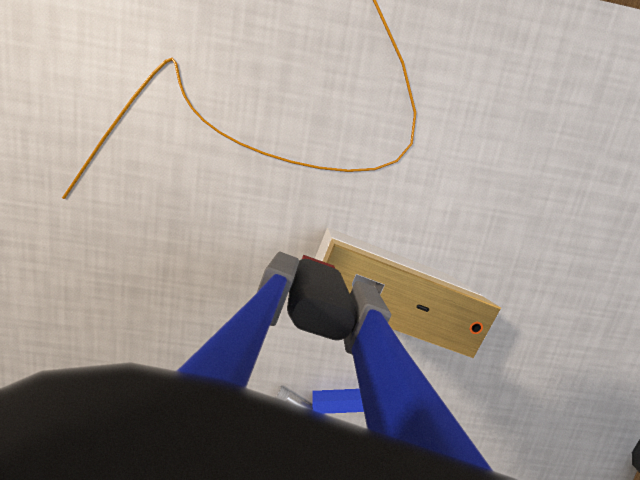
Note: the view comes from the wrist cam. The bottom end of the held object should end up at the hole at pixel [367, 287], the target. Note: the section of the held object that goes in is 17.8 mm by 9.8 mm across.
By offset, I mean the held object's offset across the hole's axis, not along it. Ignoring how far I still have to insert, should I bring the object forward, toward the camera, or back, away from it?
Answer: I should bring it back.
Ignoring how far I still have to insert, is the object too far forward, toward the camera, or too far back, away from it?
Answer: It's too far forward.
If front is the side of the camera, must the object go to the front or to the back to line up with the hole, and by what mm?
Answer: To the back, 24.6 mm.
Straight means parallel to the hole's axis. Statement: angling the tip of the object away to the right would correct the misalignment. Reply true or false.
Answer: true
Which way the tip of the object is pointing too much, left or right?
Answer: It points too much to the left.
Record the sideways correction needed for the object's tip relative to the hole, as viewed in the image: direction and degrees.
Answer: Right, 2°
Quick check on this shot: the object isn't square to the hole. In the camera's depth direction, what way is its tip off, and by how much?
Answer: Toward the camera, 2°
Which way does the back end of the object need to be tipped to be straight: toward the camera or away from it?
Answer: The back end needs to be tipped toward the camera.
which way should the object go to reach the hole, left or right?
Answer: right
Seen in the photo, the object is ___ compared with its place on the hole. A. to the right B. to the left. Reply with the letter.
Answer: B
